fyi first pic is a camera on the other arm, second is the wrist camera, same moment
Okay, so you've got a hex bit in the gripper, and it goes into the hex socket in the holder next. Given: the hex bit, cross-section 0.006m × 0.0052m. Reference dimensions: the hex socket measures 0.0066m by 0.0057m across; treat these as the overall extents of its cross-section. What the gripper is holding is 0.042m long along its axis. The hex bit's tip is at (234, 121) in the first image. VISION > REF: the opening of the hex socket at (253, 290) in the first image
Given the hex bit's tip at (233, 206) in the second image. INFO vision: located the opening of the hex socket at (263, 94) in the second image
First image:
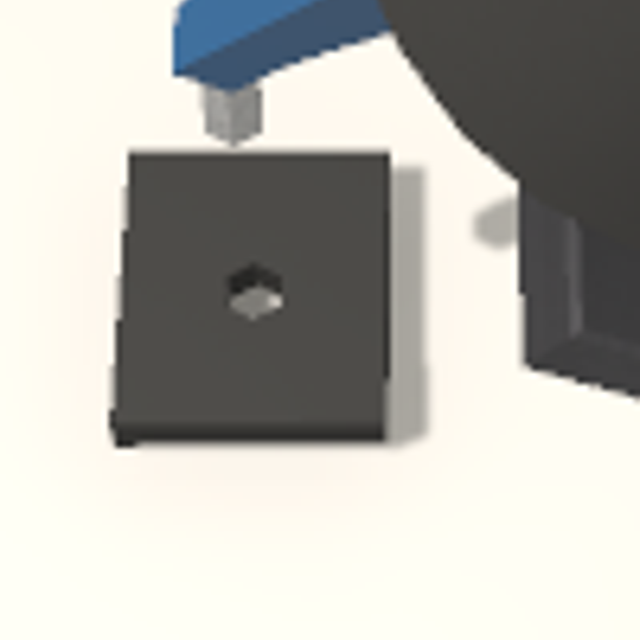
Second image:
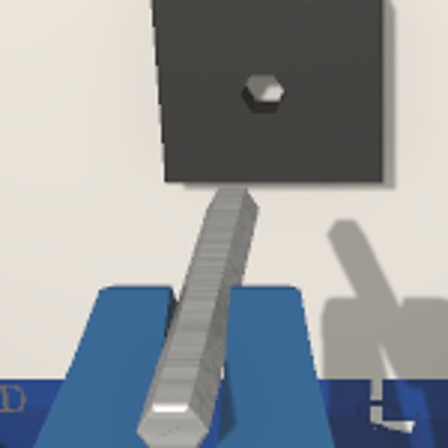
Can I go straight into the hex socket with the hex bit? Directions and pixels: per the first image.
Yes. It's lined up and straight, so slide it straight in.
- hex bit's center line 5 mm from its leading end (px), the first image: (231, 95)
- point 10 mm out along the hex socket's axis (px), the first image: (249, 247)
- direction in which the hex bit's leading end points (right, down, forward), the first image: [-0.02, 0.58, 0.81]
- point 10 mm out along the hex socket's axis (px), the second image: (256, 121)
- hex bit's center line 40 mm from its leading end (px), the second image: (176, 416)
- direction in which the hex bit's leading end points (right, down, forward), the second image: [0.00, -0.38, 0.93]
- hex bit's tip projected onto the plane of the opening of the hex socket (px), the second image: (263, 93)
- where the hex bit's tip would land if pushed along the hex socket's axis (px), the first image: (252, 290)
